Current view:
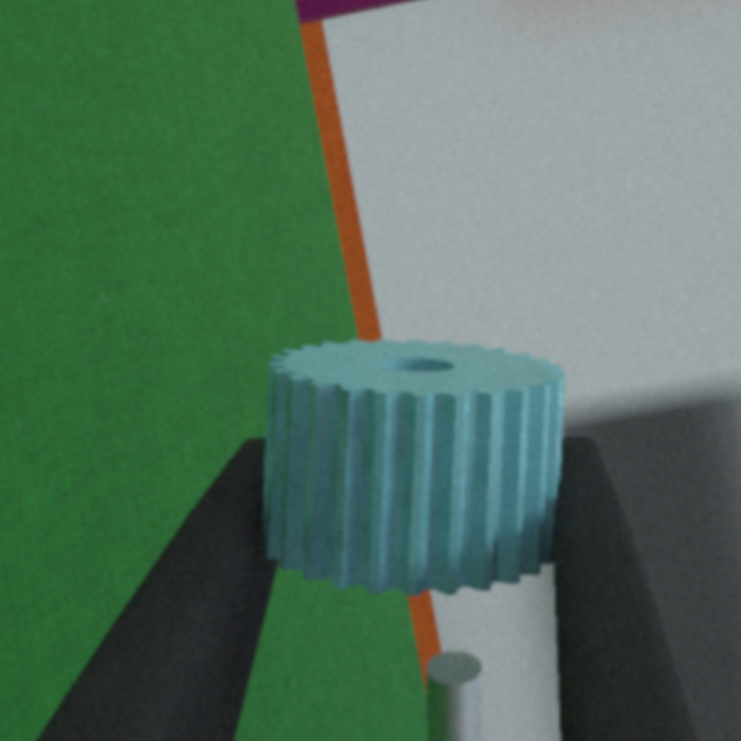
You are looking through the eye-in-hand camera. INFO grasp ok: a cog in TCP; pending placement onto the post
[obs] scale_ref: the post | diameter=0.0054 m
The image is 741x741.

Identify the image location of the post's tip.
[453, 667]

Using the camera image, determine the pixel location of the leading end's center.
[409, 543]

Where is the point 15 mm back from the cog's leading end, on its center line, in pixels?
[416, 386]

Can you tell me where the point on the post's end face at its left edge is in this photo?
[426, 668]

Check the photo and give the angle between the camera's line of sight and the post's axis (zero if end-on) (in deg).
55.3 deg

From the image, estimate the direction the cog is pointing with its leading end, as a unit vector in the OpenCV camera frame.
[-0.05, 1.00, 0.04]

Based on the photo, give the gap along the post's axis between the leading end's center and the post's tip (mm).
13.4 mm

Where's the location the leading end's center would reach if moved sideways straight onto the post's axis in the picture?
[452, 543]

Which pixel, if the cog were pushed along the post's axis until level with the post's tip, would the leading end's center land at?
[412, 667]

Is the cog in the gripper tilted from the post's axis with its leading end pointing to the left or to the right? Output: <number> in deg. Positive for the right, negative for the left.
-3.4

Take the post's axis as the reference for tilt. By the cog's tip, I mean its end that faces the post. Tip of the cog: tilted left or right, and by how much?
Left by 3.4°

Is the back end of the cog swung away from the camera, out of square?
Yes

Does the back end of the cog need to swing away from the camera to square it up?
No

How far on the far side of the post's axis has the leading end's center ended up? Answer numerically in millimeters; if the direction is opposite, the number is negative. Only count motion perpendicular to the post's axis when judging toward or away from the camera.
+0.3
